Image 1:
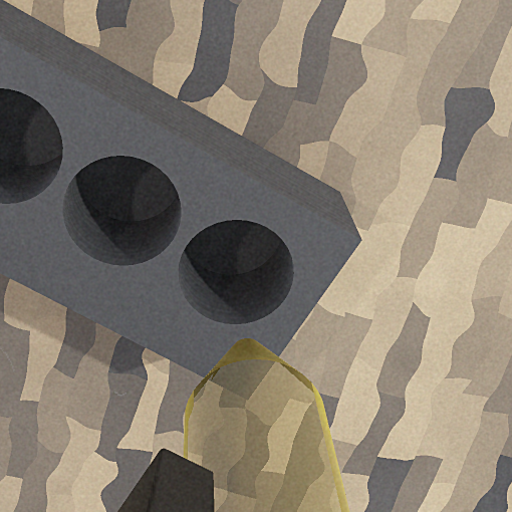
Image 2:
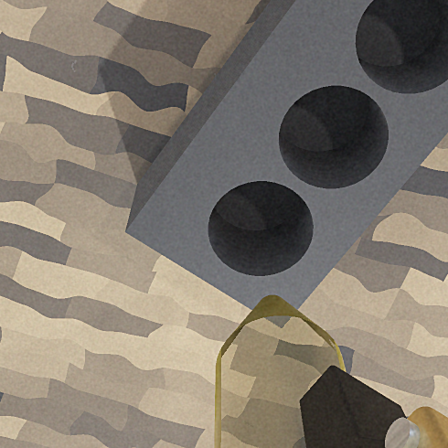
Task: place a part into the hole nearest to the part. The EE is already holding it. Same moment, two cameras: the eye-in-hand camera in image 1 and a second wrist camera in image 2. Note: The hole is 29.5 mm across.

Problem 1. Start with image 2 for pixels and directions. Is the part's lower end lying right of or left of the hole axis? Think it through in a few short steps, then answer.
Tip at [272, 307], hole at [260, 229]
Gap along the axis ≈ 38.3 mm
Pushed straight in, it lands at [263, 231]
Its miss has a component of 2.6 px right
Scale that way ≈ 3.59 px/mm
Offset = 2.6 / 3.59 = 0.7 mm
Answer: Right
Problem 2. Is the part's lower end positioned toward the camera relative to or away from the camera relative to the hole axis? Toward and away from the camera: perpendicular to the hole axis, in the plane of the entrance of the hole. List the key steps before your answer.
Image 2: tip at [272, 307], hole at [260, 229]
Image 1: tip at [246, 351], hole at [236, 273]
Let g be the gap along the axis, d the offset away from image 2's camera, and s the offset to the right in image 2
s ≈ 0.7 mm
In image 2 it looks 18.0 mm out along the axis: 0.46 g + 0.89 d = 18.0
In image 1 it looks 0.5 mm across the axis (right is positive): 1.0 d - 0.09 s = 0.5
Solving: g = 38.0 mm, d = 0.6 mm
Answer: Away
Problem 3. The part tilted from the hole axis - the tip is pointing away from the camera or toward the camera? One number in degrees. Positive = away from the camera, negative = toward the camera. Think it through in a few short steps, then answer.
Tip at [272, 307]
30 mm back along its center line: [281, 392]
If it were straight, that would be at [281, 392]
The difference has a component of 0.1 px away from the camera
At about 4.26 px/mm, that's 0.1 / 4.26 = 0.0 mm
Its tail end leans asin(0.0 / 30) = 0° that way
Answer: 0
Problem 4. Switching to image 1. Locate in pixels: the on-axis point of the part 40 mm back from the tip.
[261, 482]
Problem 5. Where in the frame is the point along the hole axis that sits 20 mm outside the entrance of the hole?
[240, 312]
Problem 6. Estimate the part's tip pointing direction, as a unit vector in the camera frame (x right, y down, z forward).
[0.00, -0.32, 0.95]
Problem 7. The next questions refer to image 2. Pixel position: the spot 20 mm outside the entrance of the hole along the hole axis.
[264, 265]
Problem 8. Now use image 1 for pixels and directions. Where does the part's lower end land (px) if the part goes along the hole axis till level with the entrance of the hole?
[237, 270]
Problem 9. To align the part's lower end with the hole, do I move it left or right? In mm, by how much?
Left, 0.5 mm
